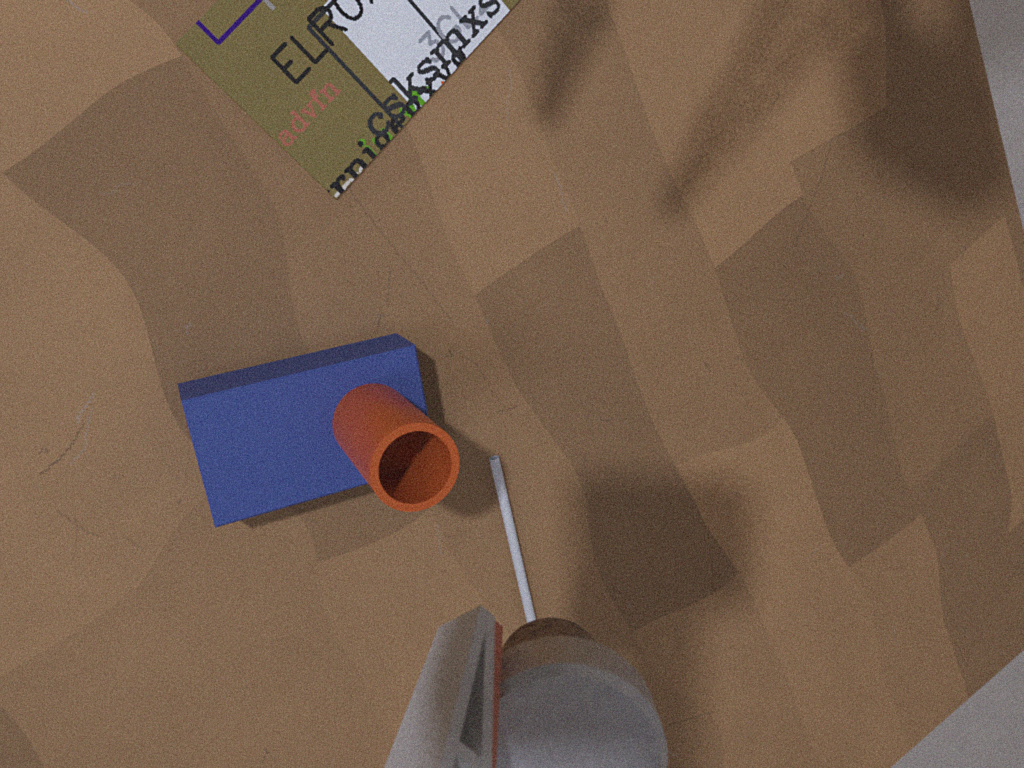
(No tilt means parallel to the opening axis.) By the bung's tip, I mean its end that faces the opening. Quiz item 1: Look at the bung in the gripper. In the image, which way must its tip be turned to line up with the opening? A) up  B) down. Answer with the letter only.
A

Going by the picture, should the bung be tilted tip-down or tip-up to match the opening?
tip-up

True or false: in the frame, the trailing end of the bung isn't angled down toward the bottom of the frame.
True

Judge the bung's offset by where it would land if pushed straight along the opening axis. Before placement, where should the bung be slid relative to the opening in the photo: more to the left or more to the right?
It should be slid more to the right.

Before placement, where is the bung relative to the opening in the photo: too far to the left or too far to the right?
It's too far to the left.

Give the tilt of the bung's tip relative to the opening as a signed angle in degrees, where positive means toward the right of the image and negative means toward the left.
+21°

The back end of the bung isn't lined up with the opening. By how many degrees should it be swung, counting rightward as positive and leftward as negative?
+21°

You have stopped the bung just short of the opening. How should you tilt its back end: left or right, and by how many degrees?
Right, 21°

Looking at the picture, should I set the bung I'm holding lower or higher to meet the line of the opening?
higher

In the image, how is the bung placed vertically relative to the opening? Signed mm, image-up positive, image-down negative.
-0.8 mm

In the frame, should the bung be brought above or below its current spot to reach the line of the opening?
Above
